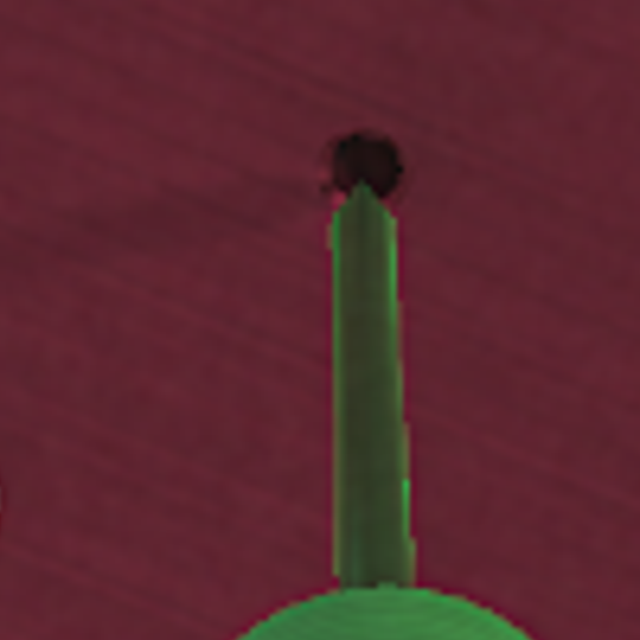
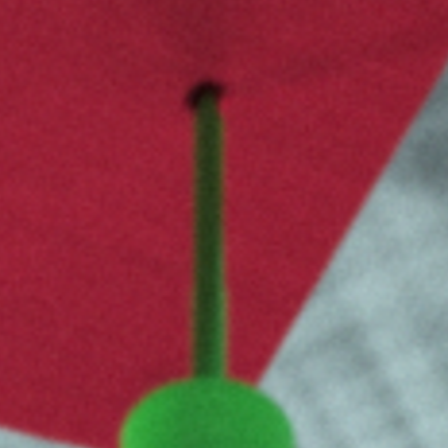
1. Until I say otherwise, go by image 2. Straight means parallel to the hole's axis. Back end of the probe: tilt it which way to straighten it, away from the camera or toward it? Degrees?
Away from the camera, 2°
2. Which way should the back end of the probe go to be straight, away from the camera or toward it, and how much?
Away from the camera, 2 degrees.
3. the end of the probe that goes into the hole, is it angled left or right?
right
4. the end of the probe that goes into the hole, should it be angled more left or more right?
left
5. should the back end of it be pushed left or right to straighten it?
right
